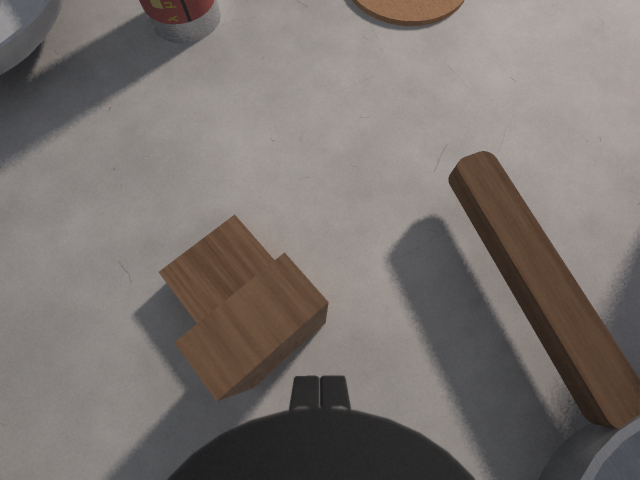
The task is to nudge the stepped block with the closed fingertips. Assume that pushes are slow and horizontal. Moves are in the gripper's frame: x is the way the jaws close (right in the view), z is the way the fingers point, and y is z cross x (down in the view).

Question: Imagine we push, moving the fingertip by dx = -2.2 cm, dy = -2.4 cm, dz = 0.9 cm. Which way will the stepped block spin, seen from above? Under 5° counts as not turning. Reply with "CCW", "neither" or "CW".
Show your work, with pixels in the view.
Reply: The push goes from [319, 403] to [259, 326].
In the view, it goes mostly up.
The center of mass is at [252, 312]. Projected to the push's height, it's at [237, 300].
The push's line passes through the center of mass.
Pushing up, through the center of mass, slides it with almost no turn.
Answer: neither

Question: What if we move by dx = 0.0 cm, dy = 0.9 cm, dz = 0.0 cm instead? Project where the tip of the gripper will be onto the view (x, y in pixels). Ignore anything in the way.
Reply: [320, 429]

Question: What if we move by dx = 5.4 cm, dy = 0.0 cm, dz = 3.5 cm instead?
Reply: [441, 363]
